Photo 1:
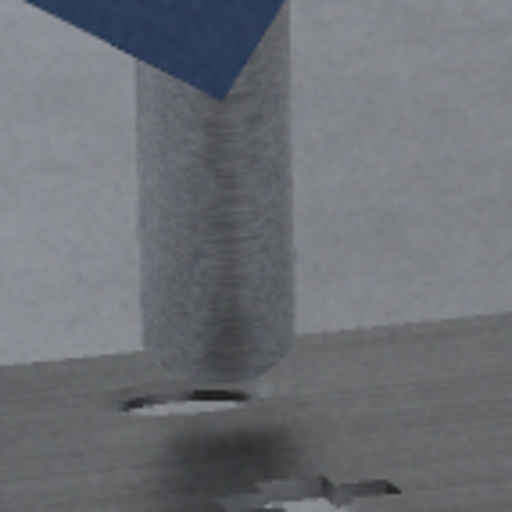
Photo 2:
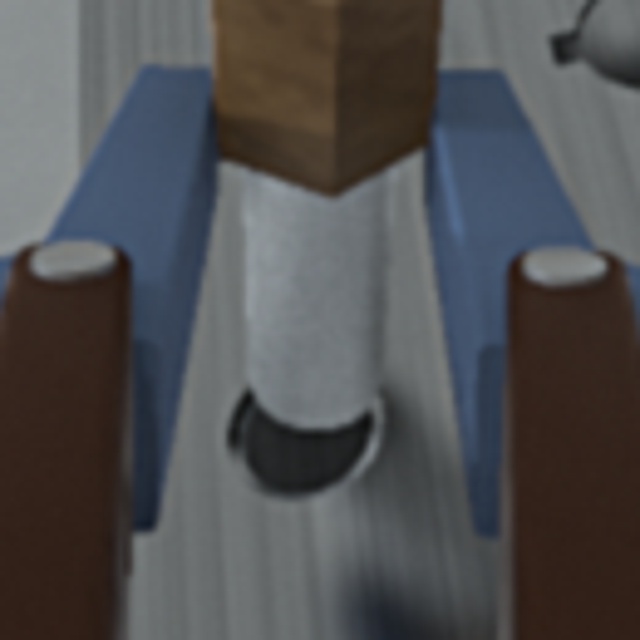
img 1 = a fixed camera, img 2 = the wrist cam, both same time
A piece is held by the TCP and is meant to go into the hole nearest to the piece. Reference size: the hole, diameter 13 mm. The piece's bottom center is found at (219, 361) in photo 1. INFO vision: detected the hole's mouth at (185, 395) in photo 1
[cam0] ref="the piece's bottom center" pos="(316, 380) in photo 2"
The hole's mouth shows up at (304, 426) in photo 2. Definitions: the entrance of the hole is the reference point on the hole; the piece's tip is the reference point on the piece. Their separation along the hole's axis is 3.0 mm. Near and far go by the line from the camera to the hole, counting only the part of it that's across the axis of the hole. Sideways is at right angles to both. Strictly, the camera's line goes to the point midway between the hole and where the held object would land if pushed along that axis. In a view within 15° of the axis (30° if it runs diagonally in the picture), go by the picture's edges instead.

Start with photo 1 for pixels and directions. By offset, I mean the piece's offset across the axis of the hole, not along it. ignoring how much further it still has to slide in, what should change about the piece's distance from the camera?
make it farther
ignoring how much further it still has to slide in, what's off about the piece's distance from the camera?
it's too close
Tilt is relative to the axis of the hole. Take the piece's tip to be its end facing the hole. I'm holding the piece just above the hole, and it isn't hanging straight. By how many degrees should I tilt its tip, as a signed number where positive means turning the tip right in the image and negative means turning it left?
3°
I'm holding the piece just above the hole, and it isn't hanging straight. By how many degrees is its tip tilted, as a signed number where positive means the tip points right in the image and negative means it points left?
-3°
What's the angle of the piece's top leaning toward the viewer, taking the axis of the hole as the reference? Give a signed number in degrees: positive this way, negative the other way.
14
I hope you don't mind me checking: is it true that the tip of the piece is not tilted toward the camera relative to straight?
Yes
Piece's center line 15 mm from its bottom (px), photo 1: (215, 191)
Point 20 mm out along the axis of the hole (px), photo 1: (167, 155)
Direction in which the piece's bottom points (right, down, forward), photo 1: [0.03, 0.96, 0.27]
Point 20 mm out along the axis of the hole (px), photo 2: (250, 307)
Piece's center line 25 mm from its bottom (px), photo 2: (318, 213)
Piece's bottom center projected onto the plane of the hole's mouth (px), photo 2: (323, 397)
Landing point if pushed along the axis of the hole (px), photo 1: (221, 397)
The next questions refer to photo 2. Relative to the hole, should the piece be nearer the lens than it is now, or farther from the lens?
Nearer
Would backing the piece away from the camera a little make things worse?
Yes
